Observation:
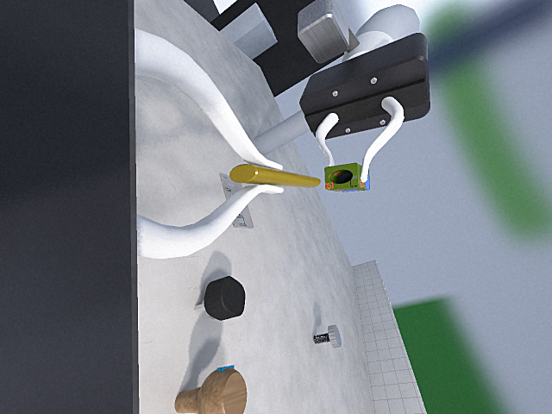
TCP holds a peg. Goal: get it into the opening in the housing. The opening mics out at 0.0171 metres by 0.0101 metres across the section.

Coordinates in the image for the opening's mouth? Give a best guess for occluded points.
[340, 176]

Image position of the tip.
[311, 182]

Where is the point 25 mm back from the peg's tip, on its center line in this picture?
[298, 180]

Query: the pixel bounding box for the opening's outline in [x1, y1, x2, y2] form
[329, 169, 352, 183]

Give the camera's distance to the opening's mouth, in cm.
17.4 cm

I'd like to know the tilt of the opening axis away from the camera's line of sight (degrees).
20

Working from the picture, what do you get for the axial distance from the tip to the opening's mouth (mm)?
6.7

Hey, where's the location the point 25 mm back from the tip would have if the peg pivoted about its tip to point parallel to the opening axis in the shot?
[294, 179]

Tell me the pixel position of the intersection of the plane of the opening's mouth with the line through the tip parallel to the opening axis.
[315, 183]

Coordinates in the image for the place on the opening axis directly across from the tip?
[337, 175]

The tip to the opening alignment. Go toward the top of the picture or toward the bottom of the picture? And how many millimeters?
9.2 mm up

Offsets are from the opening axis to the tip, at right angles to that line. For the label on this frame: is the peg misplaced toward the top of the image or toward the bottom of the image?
Bottom

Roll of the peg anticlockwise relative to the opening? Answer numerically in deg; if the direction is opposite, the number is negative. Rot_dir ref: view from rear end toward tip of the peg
0

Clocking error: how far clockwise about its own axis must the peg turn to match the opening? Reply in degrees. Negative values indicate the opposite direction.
0

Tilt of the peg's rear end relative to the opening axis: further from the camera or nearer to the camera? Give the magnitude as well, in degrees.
6° nearer

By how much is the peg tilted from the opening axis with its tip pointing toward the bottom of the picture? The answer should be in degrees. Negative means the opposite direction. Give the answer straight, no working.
-1

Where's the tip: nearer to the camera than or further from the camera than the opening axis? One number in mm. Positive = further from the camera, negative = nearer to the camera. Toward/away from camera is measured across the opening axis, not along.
18.2

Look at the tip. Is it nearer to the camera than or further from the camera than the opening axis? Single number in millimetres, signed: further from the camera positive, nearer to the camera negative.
18.2
